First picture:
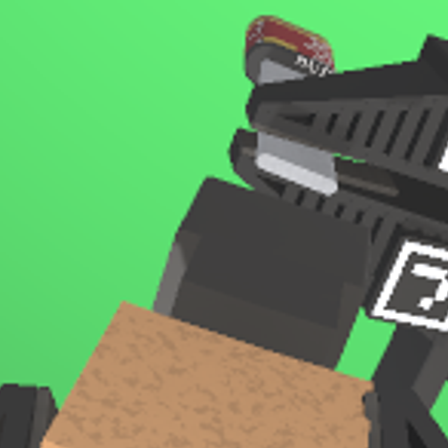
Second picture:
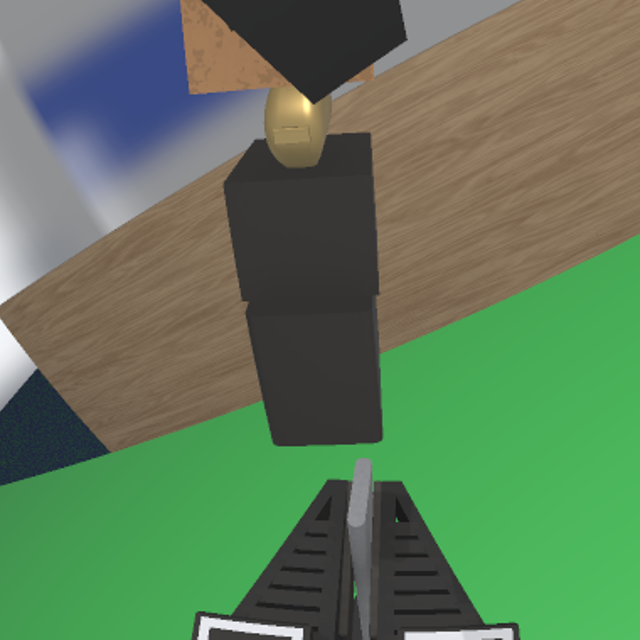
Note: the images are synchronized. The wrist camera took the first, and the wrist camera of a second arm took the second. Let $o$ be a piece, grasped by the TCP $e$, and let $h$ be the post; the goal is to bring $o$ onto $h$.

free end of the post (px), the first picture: [297, 174]
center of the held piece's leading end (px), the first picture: [275, 242]
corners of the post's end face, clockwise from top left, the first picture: [261, 151], [339, 182], [332, 196], [254, 165]
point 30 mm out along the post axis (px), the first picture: [302, 254]
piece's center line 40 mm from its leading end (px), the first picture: [228, 394]
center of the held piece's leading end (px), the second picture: [331, 385]
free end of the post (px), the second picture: [360, 490]
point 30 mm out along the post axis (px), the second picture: [350, 352]
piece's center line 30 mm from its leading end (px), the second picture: [306, 173]
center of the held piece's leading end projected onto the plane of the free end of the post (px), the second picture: [341, 477]
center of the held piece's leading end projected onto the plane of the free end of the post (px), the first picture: [275, 186]

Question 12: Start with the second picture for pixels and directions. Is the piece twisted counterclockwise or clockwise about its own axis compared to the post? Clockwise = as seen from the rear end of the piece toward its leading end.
counterclockwise

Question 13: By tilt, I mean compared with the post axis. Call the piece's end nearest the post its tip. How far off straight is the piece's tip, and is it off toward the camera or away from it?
7°, toward the camera

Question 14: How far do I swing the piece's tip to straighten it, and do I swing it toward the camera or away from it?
7°, away from the camera

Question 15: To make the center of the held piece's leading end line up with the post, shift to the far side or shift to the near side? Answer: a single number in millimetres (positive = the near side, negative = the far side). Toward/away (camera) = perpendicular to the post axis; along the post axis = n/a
+2.9

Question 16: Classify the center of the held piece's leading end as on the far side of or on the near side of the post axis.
far side

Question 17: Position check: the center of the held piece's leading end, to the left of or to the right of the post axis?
left

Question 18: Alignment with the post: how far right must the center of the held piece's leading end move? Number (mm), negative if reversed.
+2.7

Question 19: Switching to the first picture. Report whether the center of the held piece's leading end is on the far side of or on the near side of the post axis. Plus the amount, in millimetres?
far side, 1.9 mm

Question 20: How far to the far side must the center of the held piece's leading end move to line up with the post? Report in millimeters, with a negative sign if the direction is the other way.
-1.9
